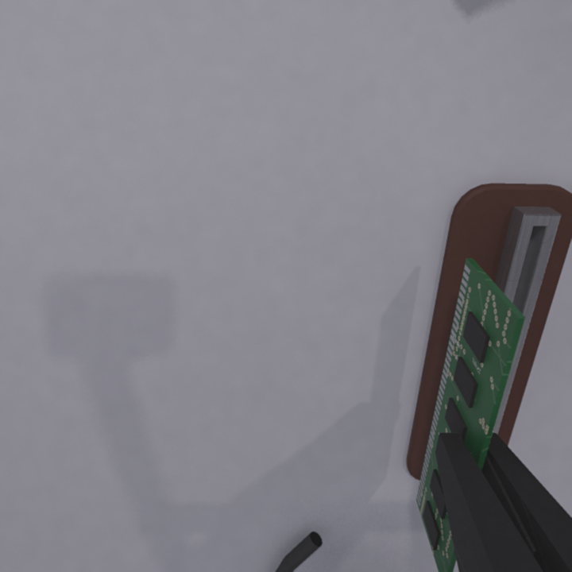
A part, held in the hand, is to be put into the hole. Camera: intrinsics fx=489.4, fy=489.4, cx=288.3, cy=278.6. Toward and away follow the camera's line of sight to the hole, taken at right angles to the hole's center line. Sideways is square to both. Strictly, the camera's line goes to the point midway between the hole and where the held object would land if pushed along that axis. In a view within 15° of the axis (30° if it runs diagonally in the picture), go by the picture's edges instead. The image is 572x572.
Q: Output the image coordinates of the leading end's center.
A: (440, 395)
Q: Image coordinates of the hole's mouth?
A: (502, 364)
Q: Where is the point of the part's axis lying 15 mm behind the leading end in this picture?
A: (456, 430)
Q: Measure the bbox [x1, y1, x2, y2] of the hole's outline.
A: [469, 228, 545, 468]
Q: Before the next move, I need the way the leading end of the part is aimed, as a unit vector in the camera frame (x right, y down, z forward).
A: [-0.03, -0.45, 0.89]
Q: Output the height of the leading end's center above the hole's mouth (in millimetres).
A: 10.0 mm
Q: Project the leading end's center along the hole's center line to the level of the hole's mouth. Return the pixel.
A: (430, 374)
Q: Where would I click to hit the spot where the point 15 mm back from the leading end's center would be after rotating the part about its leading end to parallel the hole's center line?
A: (456, 430)
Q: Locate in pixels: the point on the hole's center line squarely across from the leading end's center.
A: (516, 383)
